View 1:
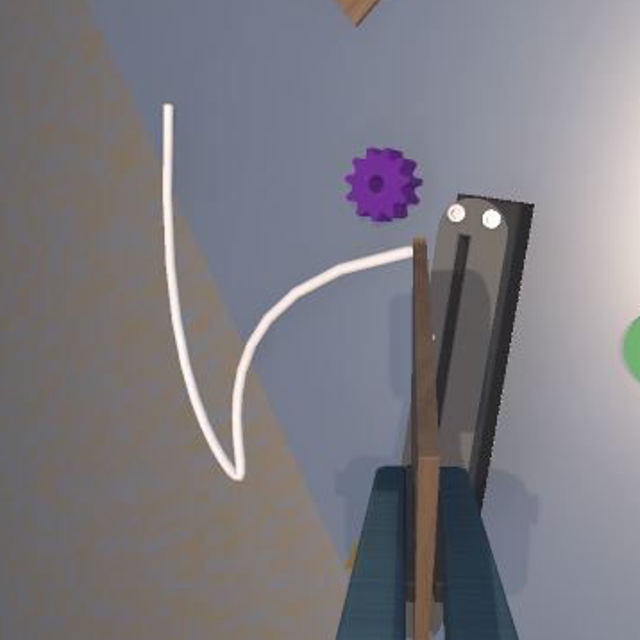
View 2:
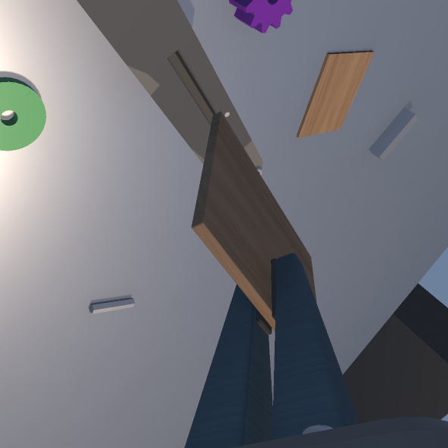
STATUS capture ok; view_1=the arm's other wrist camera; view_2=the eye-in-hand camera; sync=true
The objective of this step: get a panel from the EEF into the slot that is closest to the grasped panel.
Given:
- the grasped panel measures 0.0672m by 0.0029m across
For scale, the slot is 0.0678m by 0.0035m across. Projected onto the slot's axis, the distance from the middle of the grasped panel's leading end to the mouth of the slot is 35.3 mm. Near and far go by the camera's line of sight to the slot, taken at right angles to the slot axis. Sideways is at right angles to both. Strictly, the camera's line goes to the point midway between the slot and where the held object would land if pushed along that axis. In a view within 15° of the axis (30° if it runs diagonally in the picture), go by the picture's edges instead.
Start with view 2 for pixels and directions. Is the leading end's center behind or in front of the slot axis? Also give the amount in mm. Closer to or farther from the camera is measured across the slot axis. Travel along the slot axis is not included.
Behind, 6 mm

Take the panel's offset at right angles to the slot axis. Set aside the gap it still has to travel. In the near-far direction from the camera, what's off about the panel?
It's too far from the camera.

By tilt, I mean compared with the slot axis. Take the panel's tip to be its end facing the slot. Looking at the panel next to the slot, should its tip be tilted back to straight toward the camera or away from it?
Its tip should be tilted back toward the camera.

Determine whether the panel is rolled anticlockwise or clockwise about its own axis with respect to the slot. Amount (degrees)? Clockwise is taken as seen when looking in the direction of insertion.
Anticlockwise, 4°

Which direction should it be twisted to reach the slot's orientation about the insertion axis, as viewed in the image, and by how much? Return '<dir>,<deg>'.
clockwise,4

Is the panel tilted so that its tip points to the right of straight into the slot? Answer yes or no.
yes

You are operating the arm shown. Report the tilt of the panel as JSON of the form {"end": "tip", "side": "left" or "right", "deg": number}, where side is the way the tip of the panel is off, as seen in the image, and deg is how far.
{"end": "tip", "side": "right", "deg": 18}

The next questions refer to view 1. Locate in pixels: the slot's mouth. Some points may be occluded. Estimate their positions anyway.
(447, 340)

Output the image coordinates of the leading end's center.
(417, 349)

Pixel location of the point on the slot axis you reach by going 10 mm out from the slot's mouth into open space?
(440, 348)

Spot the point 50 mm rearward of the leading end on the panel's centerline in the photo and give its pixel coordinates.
(423, 554)

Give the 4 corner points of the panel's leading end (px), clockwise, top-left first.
(413, 237), (426, 237), (421, 434), (410, 434)

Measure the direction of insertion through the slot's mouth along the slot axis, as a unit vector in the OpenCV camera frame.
[0.32, -0.04, 0.95]

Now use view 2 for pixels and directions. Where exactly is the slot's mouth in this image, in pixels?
(215, 122)

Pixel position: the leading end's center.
(267, 194)

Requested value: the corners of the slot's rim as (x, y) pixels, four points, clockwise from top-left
(169, 58), (178, 51), (247, 166), (241, 170)

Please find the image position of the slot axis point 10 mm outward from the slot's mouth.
(227, 139)

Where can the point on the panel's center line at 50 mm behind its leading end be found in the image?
(269, 303)

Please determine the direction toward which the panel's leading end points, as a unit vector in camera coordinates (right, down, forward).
[0.08, -0.68, 0.73]

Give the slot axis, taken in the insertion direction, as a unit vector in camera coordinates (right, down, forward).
[-0.43, -0.77, 0.48]

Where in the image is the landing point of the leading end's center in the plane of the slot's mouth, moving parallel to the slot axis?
(223, 130)

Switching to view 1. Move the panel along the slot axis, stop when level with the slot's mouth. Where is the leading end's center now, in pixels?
(448, 320)

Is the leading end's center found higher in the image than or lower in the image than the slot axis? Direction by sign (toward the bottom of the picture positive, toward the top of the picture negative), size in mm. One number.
-6

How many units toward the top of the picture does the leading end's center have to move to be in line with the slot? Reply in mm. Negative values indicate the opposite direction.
-6

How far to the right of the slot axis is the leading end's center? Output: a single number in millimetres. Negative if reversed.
0

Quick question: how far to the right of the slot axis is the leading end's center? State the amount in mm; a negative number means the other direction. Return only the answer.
0
